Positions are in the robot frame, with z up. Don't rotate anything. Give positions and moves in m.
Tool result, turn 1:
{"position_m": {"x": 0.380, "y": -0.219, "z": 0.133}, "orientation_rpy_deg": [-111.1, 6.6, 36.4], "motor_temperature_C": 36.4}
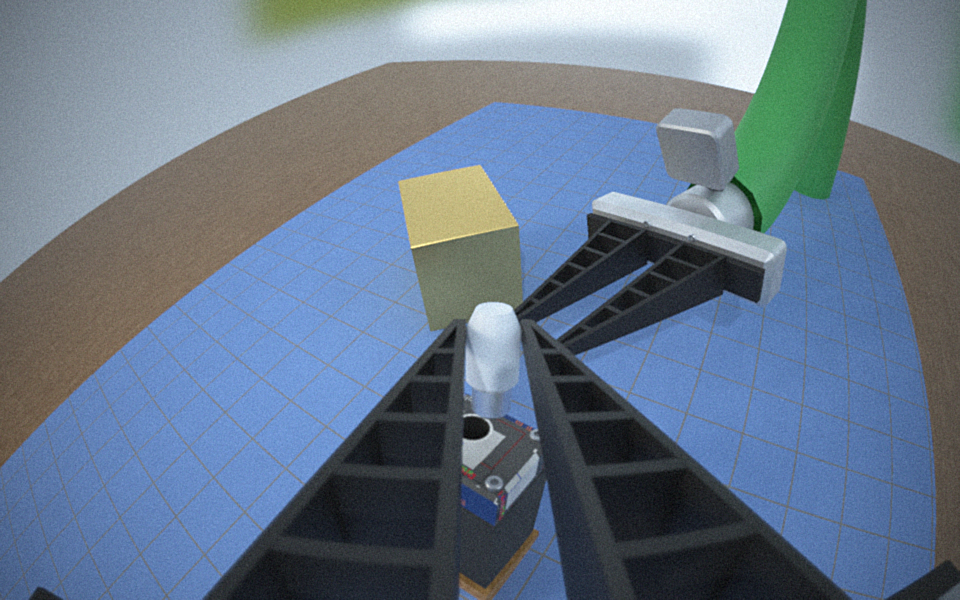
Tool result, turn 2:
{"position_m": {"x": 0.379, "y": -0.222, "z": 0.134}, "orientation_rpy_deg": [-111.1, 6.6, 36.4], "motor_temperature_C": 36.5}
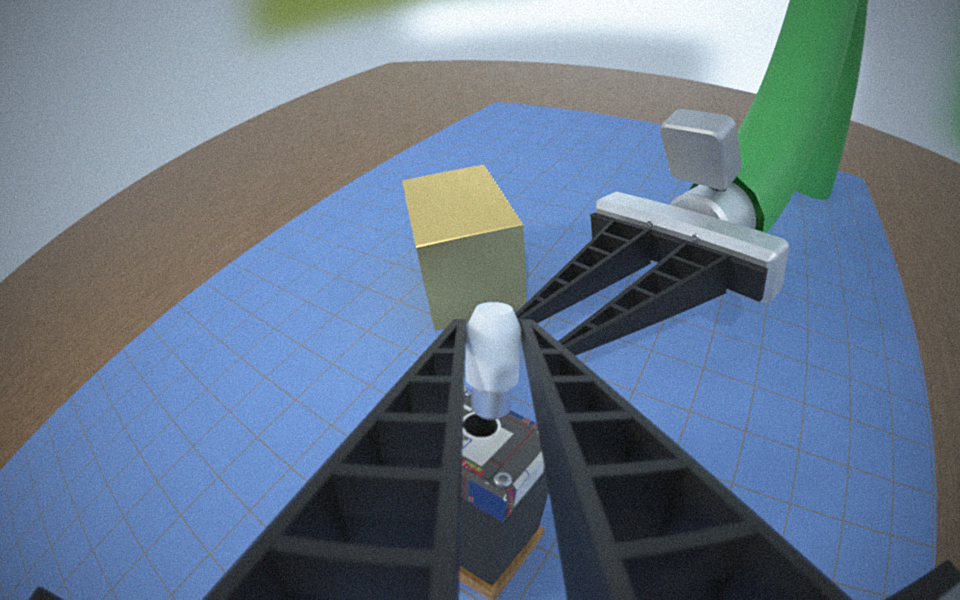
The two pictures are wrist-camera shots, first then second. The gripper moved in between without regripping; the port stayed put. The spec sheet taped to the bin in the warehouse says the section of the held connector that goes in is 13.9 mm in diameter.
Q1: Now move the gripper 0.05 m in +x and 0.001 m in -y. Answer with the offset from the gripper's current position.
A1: {"x": 0.050, "y": -0.001, "z": 0.000}

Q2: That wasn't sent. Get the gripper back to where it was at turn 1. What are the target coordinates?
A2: {"x": 0.380, "y": -0.219, "z": 0.133}
